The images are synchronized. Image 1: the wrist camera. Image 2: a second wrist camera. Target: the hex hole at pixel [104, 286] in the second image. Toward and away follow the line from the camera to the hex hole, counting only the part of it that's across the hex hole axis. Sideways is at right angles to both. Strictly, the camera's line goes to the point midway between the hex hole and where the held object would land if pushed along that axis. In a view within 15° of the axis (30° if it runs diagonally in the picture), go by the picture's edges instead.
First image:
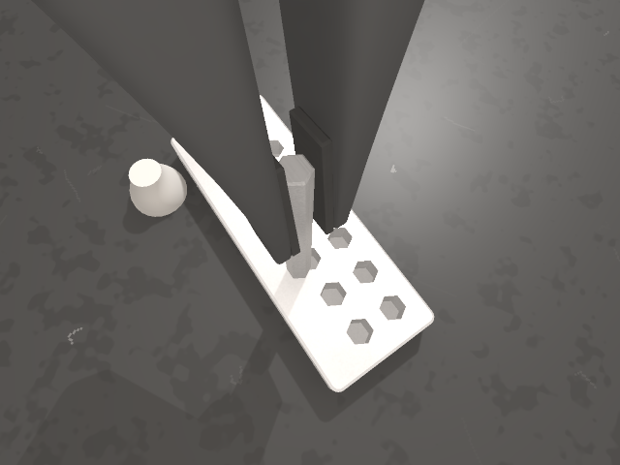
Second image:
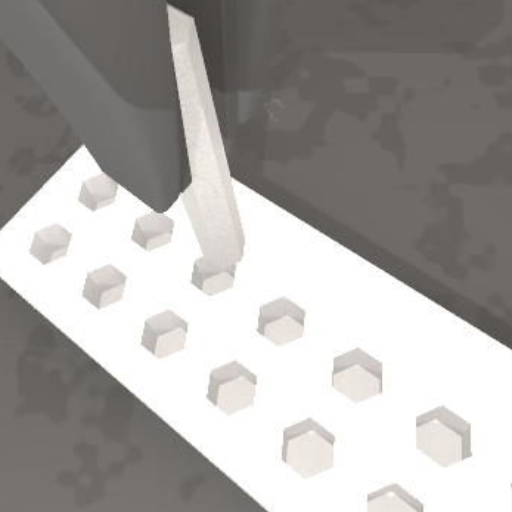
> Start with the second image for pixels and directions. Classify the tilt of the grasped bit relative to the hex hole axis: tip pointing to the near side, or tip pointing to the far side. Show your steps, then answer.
If it were straight, the grasped bit would be seen about 26° from end-on
It's seen about 23° from end-on
Its tail end leans 26 - 23 = 3° to the near side, so its tip points to the far side
Answer: Far side
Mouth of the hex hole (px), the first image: (365, 271)
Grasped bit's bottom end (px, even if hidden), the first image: (298, 268)
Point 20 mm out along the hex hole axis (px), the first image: (376, 254)
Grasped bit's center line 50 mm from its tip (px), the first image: (295, 198)
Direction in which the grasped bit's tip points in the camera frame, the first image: [-0.01, 0.40, 0.92]
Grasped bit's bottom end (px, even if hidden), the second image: (224, 249)
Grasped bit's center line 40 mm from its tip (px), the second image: (190, 136)
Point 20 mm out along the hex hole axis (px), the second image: (69, 239)
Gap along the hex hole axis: 0.3 mm
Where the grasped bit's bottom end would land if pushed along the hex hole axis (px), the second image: (225, 249)
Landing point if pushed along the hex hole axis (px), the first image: (298, 268)
